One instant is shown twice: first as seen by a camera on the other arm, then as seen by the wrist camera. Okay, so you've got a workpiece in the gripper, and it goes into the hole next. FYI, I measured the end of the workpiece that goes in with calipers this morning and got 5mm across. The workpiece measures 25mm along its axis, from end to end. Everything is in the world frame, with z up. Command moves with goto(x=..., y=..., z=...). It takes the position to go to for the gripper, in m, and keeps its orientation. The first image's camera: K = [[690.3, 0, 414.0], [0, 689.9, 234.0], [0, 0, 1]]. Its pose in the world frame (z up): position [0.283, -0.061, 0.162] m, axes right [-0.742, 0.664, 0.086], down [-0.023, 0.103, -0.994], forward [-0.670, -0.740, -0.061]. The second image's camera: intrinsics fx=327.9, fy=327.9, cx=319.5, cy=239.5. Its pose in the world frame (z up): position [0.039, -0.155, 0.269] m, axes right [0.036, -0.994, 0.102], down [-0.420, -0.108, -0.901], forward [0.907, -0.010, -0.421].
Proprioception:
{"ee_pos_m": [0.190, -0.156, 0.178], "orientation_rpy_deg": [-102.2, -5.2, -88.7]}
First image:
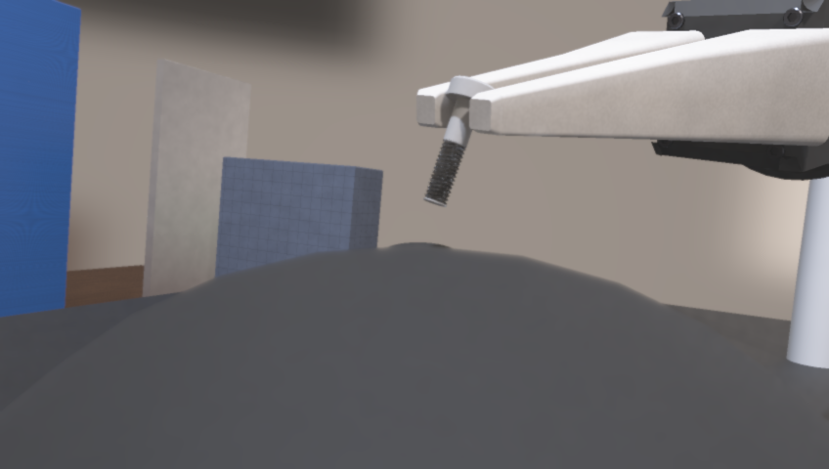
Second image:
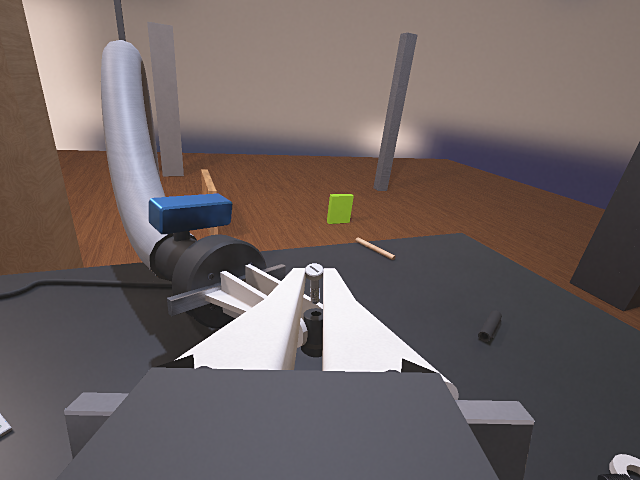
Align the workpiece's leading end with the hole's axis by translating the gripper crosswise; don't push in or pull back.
goto(x=0.193, y=-0.157, z=0.178)

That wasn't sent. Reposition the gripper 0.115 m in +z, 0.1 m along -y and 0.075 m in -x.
goto(x=0.115, y=-0.256, z=0.293)
